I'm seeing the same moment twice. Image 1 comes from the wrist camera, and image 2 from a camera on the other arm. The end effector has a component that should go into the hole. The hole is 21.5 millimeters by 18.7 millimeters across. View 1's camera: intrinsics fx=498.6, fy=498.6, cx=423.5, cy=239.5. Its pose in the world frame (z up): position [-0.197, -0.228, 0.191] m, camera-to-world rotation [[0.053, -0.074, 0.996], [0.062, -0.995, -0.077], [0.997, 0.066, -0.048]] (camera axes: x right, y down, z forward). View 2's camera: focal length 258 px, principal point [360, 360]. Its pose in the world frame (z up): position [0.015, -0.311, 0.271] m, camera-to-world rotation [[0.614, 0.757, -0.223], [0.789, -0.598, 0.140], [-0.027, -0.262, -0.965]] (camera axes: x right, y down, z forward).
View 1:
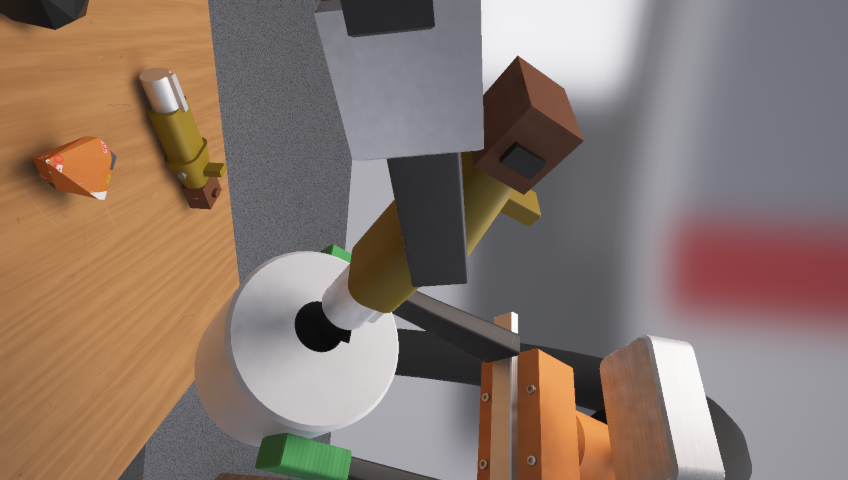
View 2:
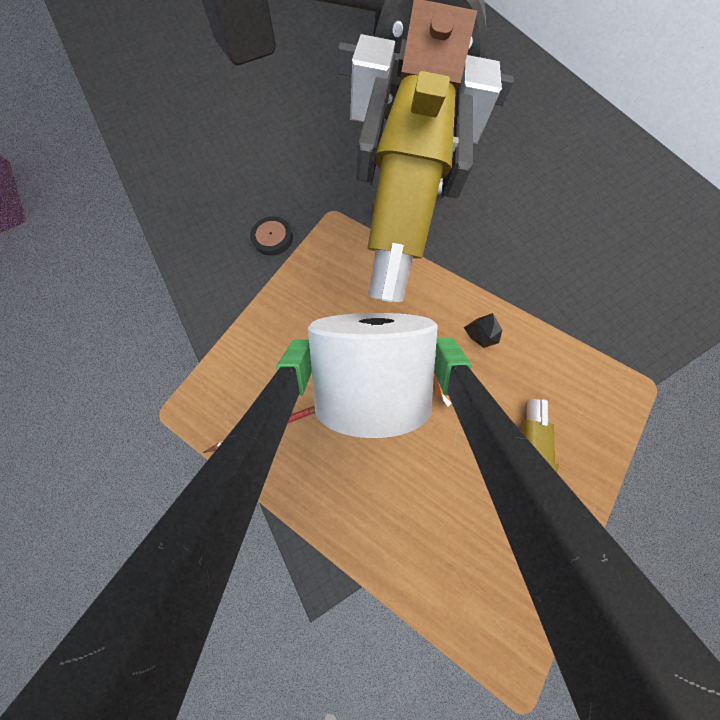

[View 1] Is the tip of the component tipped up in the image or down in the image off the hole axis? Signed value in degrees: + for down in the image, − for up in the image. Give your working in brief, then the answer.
Tip at [344, 308]
50 mm back along its center line: [426, 223]
If it were straight, that would be at [422, 249]
The difference has a component of 29.4 px up in the image
At about 3.1 px/mm, that's 29.4 / 3.1 = 9.5 mm
Its rear end leans asin(9.5 / 50) = 11° that way, so its tip points down in the image
Answer: 11
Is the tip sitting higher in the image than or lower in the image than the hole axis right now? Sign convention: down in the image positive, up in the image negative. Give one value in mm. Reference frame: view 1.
-3.8
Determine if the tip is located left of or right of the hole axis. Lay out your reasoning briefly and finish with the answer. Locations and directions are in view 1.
Tip at [344, 308], hole at [320, 326]
Gap along the axis ≈ 11.4 mm
Pushed straight in, it lands at [330, 318]
Its miss has a component of 9.8 px right
Scale that way ≈ 2.66 px/mm
Offset = 9.8 / 2.66 = 3.7 mm
Answer: Right
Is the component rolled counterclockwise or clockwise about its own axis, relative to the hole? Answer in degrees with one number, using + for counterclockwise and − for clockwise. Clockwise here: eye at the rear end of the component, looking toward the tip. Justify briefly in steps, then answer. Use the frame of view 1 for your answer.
Across its tip, its midline runs from [318, 298] to [368, 316]
Matched to the hole, that would run from [318, 298] to [368, 316]
So it's rolled about 0°
Answer: 0
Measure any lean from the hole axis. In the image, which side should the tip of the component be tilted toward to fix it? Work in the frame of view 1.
Right
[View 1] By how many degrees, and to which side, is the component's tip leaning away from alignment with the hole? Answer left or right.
2 degrees, left
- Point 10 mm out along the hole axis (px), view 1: [331, 317]
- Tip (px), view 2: [385, 298]
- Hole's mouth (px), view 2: [376, 320]
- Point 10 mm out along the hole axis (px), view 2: [376, 301]
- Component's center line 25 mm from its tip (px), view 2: [396, 243]
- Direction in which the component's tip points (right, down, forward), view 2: [-0.17, 0.93, 0.33]
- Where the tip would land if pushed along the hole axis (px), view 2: [385, 321]
